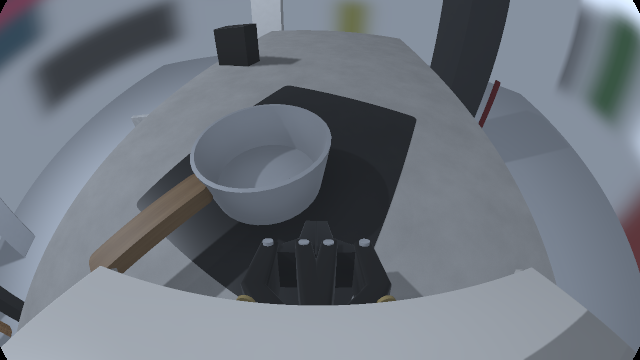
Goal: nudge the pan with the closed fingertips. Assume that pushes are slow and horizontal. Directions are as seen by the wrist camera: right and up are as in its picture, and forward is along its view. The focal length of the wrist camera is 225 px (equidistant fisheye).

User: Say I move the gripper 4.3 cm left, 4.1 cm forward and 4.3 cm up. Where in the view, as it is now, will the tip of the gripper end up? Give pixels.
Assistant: [260, 164]

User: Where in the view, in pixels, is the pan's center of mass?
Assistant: [256, 169]

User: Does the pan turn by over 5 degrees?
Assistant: No.

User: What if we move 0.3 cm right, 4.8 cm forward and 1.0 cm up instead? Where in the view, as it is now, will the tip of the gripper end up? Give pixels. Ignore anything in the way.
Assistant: [321, 207]

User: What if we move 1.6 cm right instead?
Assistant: [344, 235]

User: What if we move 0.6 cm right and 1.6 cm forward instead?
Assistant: [326, 229]

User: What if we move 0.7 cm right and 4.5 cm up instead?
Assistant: [328, 155]

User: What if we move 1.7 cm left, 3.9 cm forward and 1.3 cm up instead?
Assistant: [293, 205]

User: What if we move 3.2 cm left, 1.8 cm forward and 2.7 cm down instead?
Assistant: [269, 265]

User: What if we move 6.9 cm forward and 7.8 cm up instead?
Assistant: [317, 127]
